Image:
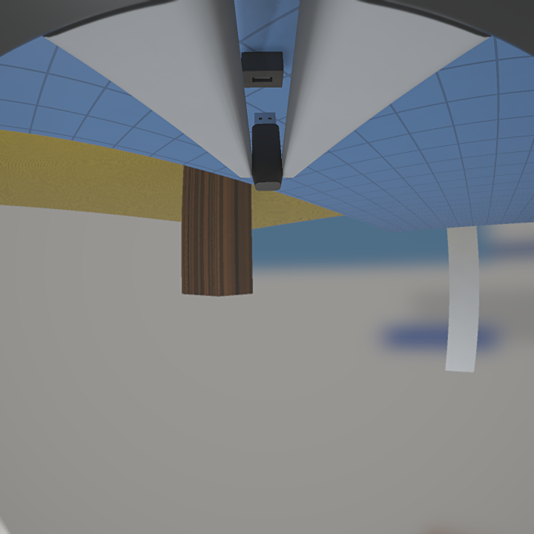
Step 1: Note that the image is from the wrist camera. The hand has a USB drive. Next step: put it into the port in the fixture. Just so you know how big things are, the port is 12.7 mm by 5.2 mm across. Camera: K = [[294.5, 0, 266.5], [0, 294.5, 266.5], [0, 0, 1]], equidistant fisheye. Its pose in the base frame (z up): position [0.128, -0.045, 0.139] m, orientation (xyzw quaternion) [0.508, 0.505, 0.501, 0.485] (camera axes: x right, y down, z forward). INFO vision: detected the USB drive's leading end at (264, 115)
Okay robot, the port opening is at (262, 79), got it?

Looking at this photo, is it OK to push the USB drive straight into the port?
No. Swing the USB drive's rear end 17° to the far side, pivoting on its tip. Shift the USB drive 1.1 mm left and 4.0 mm to the far side. Then push it straight in.
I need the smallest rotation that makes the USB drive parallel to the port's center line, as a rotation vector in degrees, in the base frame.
[1, 17, 0]
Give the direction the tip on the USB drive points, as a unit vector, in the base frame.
[0.30, -0.01, -0.95]
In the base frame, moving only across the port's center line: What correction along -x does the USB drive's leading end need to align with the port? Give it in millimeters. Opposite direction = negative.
-4.0
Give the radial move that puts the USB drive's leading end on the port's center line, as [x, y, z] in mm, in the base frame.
[4.0, -1.1, 0.0]
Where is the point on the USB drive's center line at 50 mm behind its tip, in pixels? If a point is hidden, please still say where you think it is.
(267, 183)
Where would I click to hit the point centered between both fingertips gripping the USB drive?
(266, 166)
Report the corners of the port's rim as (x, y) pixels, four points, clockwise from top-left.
(252, 77), (272, 77), (272, 81), (252, 82)
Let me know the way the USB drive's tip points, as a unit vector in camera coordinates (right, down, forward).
[-0.03, -0.94, 0.33]
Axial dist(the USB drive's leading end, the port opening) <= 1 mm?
no
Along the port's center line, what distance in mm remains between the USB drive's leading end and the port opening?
30.1 mm
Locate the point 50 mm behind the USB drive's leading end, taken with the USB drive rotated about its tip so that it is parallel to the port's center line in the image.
(266, 196)
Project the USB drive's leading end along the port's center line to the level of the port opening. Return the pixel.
(264, 75)
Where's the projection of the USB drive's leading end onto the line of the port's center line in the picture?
(263, 118)
